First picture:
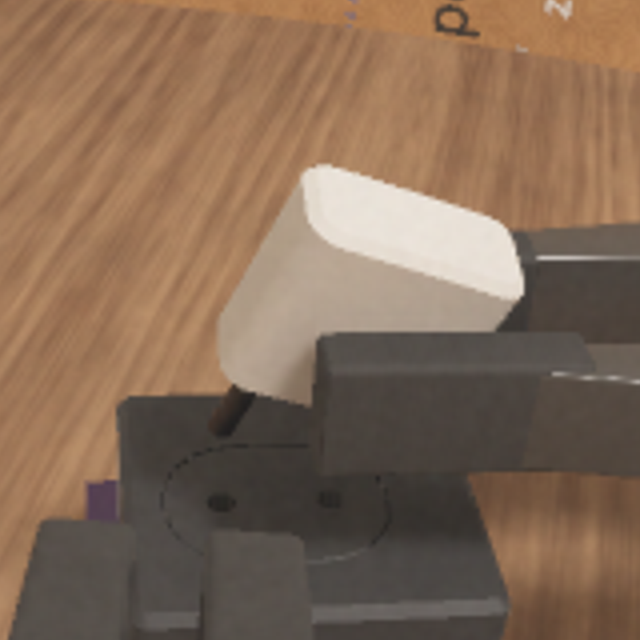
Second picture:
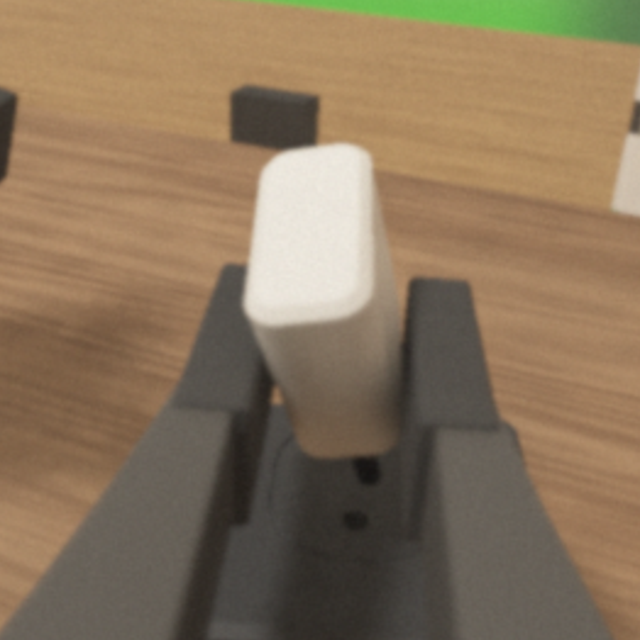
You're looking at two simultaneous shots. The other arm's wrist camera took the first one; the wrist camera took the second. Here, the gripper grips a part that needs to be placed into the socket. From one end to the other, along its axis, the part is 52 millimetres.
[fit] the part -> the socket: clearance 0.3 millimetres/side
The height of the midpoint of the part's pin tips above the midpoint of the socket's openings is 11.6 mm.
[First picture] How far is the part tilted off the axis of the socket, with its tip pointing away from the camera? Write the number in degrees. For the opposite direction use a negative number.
10
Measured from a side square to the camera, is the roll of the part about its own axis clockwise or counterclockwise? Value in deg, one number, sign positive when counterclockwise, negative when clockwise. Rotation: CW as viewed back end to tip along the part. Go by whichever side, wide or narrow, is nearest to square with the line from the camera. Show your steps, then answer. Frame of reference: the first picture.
Across its tip, its midline runs from [206, 427] to [333, 457]
Square to the camera, that would run from [214, 402] to [328, 482]
So it's rolled about 30° counterclockwise
=> 30
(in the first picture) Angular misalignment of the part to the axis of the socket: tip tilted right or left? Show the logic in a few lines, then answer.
Tip at [271, 442]
50 mm back along its center line: [413, 235]
If it were straight, that would be at [287, 173]
The difference has a component of 127.9 px right
At about 6.94 px/mm, that's 127.9 / 6.94 = 18.4 mm
Its back end leans asin(18.4 / 50) = 22° that way, so its tip points left
=> left
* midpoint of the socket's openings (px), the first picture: [276, 500]
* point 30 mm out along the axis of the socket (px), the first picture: [287, 356]
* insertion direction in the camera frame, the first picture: [0.02, 0.74, 0.67]
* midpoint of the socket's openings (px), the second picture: [356, 484]
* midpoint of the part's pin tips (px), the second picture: [369, 430]
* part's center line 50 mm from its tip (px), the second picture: [313, 231]
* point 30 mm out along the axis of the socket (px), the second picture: [368, 346]
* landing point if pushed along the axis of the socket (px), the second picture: [364, 480]
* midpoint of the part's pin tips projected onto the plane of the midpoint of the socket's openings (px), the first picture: [267, 495]
